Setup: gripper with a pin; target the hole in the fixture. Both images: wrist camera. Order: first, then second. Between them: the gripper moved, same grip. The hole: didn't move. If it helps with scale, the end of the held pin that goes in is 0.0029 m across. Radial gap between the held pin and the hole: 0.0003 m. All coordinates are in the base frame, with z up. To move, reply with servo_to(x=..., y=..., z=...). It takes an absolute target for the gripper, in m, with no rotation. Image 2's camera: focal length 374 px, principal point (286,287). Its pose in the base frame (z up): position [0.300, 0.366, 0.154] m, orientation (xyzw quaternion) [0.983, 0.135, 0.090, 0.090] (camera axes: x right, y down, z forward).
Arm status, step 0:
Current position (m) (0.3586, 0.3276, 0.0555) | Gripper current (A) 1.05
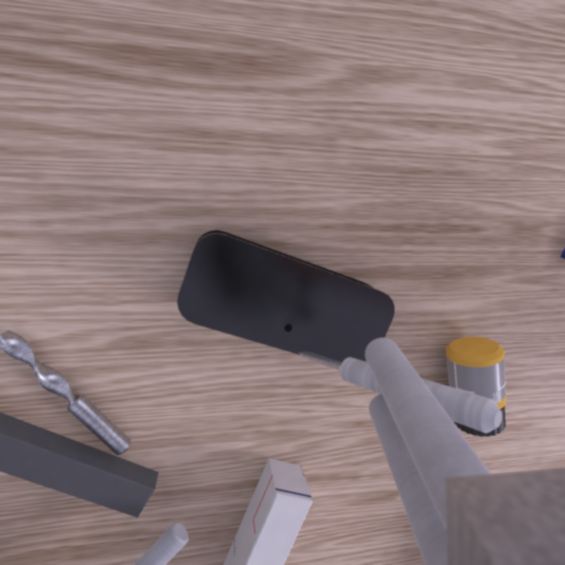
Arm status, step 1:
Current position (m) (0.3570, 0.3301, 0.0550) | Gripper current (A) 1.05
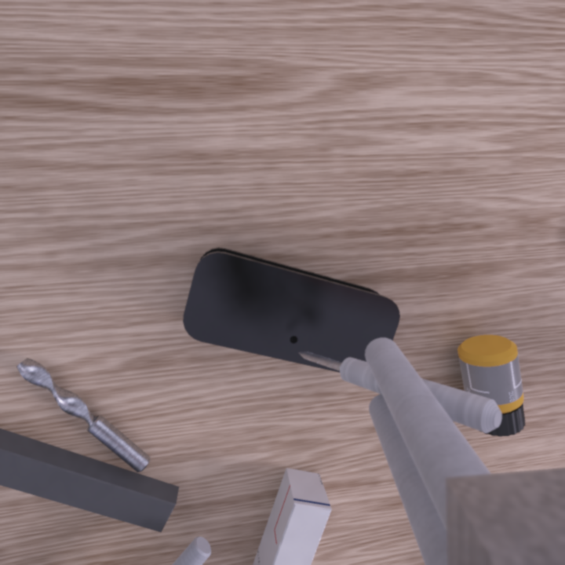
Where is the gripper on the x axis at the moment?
0.3570 m
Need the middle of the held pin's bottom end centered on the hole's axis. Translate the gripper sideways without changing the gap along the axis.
servo_to(x=0.3573, y=0.3306, z=0.0550)
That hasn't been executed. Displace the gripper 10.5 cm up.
servo_to(x=0.3570, y=0.3301, z=0.1600)
